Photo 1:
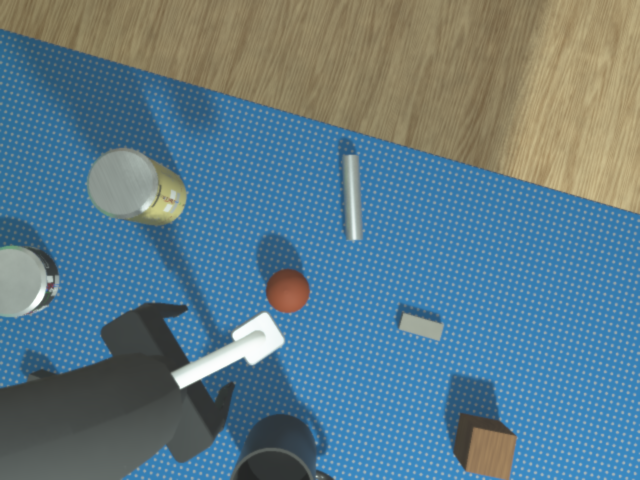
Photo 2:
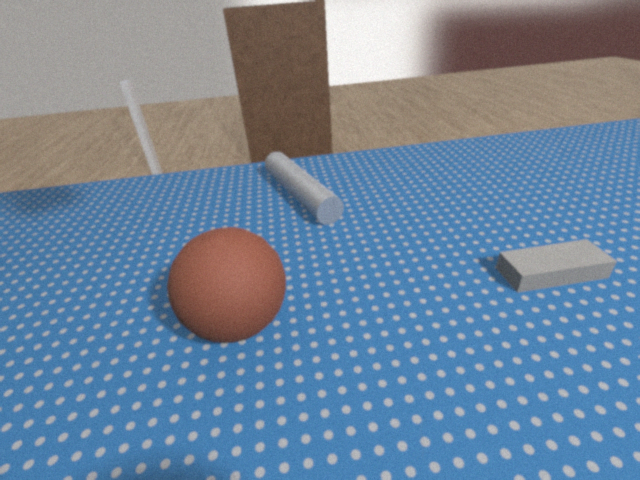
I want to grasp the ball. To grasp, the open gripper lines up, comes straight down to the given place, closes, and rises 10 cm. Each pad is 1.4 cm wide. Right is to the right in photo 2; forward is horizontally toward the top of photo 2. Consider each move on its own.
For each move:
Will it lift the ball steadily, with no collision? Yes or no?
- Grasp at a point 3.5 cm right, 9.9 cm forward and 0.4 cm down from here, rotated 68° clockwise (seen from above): No
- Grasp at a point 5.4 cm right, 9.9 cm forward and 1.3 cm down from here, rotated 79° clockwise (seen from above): Yes
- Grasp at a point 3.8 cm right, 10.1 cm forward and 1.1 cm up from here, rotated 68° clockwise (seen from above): No
